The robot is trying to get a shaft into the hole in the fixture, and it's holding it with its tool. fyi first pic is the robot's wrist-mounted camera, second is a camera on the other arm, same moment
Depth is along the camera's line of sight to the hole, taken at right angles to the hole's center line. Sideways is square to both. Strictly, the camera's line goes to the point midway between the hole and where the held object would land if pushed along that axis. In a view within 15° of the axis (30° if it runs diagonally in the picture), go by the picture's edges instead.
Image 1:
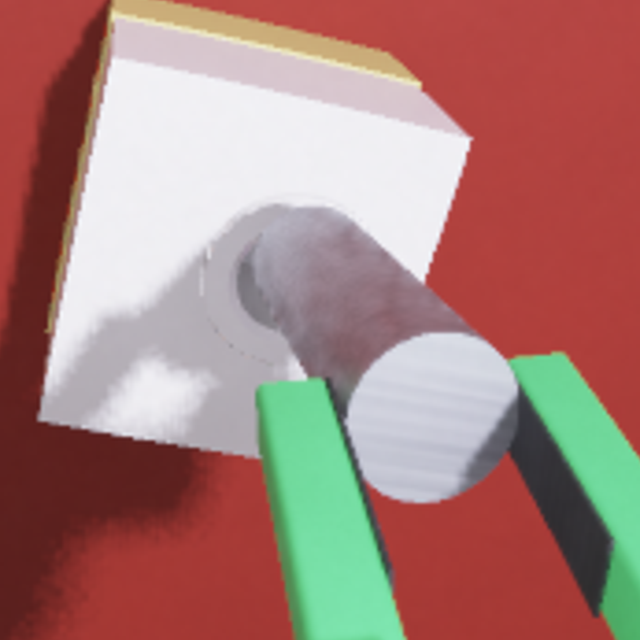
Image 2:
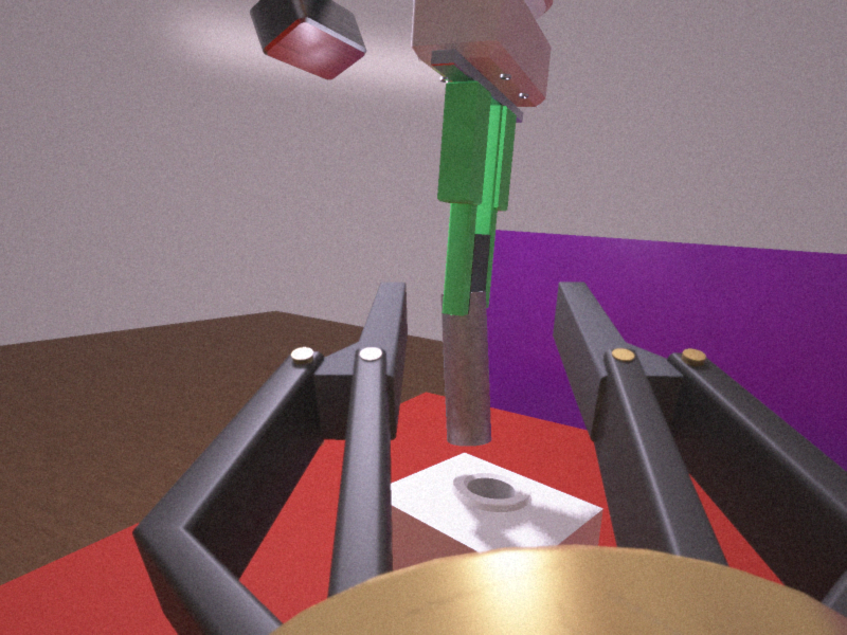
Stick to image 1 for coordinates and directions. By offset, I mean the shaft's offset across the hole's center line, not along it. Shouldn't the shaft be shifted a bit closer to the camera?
No
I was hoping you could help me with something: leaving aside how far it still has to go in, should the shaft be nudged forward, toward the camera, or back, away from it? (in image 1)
back
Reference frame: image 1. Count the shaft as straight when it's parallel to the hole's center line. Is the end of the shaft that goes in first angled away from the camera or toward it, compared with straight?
away
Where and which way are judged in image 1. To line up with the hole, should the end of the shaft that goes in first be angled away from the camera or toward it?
toward
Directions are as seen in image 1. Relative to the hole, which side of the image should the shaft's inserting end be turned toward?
Right
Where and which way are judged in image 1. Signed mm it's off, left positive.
-5 mm
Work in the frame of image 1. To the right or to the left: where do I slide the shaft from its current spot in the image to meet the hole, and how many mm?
To the left, 5 mm
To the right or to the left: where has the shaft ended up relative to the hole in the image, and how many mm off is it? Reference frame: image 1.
To the right, 5 mm
